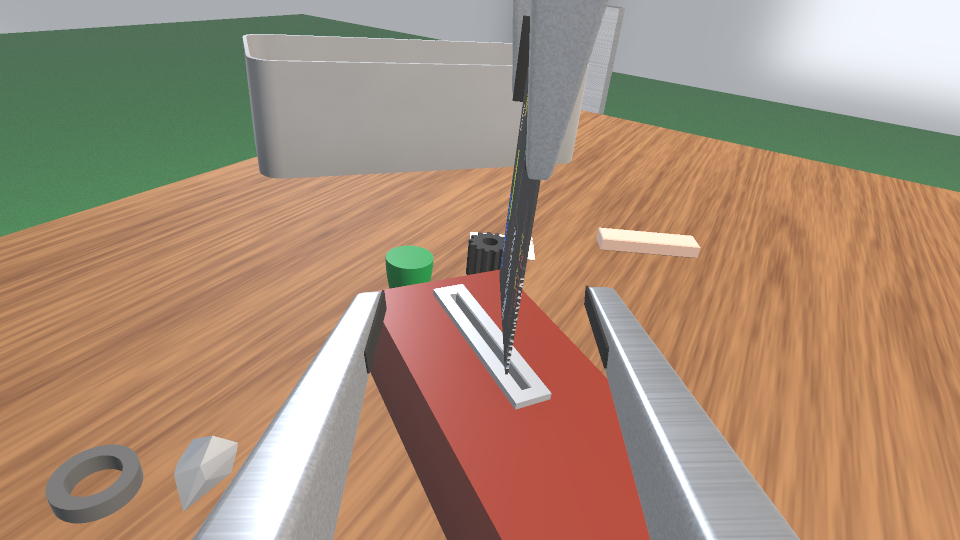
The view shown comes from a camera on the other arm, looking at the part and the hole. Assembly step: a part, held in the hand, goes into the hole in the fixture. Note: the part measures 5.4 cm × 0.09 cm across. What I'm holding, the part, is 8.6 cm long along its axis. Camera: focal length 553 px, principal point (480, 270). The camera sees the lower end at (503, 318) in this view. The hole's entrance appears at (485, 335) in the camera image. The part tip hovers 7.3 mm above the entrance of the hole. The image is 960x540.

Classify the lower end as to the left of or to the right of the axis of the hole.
Right

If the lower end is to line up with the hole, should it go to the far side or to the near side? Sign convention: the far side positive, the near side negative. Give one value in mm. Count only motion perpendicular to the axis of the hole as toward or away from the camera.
-0.7

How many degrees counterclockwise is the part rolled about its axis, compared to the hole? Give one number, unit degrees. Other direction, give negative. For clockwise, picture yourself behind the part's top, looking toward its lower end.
-26

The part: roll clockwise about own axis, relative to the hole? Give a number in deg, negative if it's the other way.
26

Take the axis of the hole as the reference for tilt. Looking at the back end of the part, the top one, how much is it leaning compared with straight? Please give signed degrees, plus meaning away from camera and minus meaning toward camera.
-3°

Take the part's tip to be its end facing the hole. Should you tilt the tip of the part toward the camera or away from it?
toward
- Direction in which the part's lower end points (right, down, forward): [-0.10, 0.83, 0.55]
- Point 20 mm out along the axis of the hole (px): (491, 286)
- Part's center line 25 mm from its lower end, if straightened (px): (511, 254)
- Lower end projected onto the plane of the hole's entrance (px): (500, 335)
